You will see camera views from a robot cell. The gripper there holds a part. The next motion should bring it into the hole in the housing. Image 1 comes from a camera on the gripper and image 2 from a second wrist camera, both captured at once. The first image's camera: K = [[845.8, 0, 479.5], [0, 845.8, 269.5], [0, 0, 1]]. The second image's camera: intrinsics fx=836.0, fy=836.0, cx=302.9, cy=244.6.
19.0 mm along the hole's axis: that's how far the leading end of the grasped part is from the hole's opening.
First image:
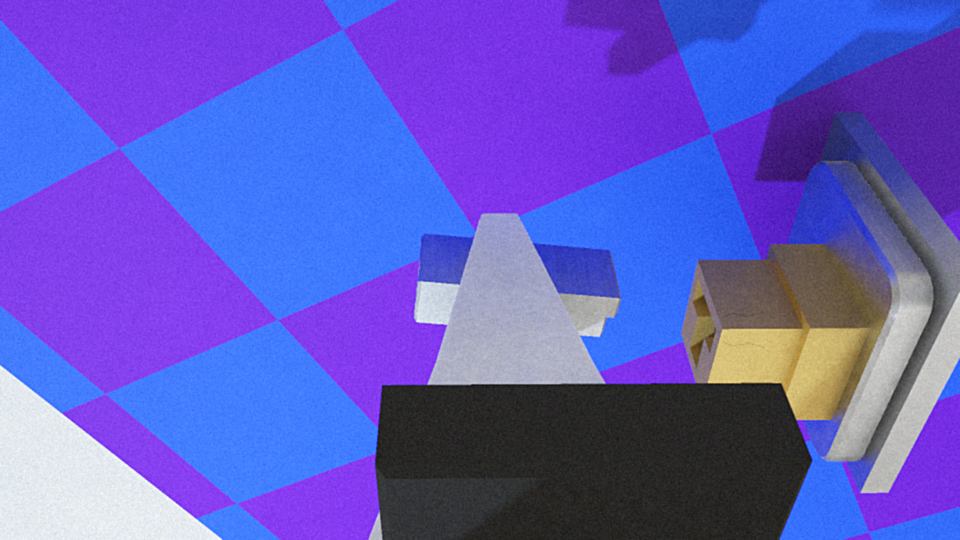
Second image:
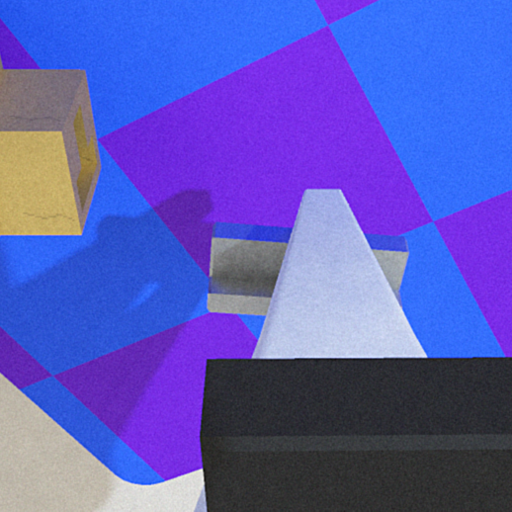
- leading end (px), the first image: (608, 301)
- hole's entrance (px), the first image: (699, 331)
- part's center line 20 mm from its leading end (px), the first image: (483, 291)
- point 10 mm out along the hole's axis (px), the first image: (643, 331)
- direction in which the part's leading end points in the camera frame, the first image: [0.99, 0.09, 0.09]
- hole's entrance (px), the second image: (83, 151)
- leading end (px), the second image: (210, 258)
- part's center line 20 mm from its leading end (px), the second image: (337, 268)
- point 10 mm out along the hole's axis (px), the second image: (149, 151)
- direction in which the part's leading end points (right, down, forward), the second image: [-0.99, -0.08, -0.10]
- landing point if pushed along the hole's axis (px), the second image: (87, 258)
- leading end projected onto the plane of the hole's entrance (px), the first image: (727, 301)
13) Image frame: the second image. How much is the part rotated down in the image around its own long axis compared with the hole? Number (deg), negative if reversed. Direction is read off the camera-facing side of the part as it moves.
0
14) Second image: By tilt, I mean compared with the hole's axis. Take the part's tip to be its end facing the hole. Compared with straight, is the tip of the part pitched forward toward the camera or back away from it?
The tip is pitched forward toward the camera.
